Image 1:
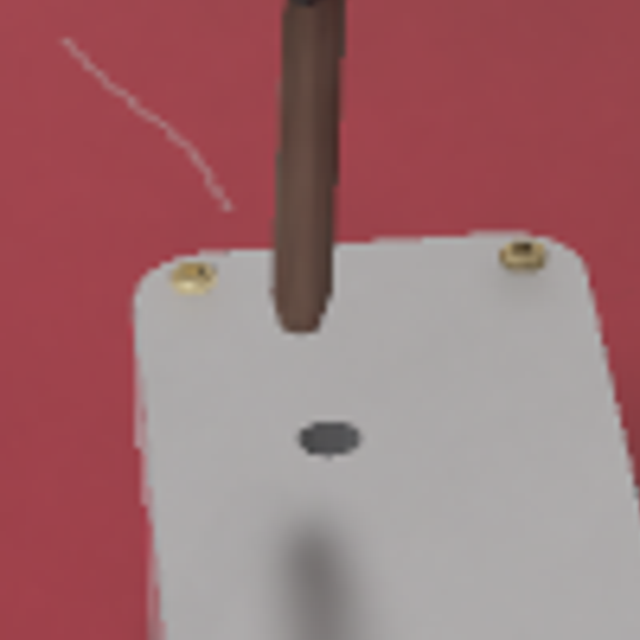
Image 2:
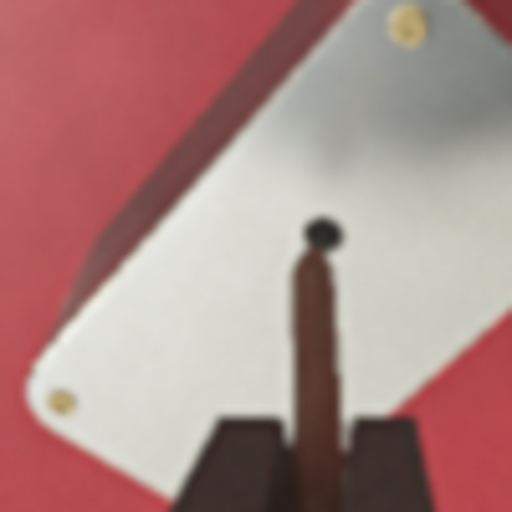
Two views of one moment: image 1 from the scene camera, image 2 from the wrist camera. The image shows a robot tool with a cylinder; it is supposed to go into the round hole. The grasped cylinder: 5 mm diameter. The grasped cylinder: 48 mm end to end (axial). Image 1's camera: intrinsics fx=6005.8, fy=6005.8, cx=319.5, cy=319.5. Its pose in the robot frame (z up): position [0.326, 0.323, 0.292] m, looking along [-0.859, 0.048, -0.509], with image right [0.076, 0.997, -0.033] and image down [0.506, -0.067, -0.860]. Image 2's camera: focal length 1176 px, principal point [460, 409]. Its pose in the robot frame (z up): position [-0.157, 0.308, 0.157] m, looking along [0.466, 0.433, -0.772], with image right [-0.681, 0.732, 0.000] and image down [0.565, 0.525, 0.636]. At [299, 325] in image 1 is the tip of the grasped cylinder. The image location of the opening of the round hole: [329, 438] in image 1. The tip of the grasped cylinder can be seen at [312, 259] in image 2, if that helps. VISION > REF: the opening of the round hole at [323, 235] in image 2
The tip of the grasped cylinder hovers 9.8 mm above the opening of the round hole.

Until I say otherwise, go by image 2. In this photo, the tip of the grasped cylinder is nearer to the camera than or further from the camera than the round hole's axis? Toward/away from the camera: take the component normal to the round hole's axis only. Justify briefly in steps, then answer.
Image 2: leading end at [312, 259], round hole at [323, 235]
Image 1: leading end at [299, 325], round hole at [329, 438]
Let g be the gap along the axis, d the offset away from image 2's camera, and s the offset to the right in image 2
s ≈ -0.7 mm
In image 2 it looks 2.9 mm out along the axis: 0.53 g + 0.85 d = 2.9
In image 1 it looks 9.3 mm out along the axis: 0.85 g - 0.44 d + 0.29 s = 9.3
Solving: g = 9.8 mm, d = -2.7 mm
Answer: nearer
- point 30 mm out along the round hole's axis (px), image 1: [317, 117]
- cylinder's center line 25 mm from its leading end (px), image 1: [313, 43]
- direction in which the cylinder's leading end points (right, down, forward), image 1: [-0.04, 0.90, 0.44]
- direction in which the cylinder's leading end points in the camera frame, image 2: [-0.11, -0.63, 0.77]
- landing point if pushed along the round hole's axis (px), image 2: [320, 215]
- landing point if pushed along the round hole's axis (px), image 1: [303, 428]
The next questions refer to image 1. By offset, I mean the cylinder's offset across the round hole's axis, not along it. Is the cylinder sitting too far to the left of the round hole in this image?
Yes
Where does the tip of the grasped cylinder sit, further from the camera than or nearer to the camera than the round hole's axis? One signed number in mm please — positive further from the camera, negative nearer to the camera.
1.8
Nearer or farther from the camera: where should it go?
nearer
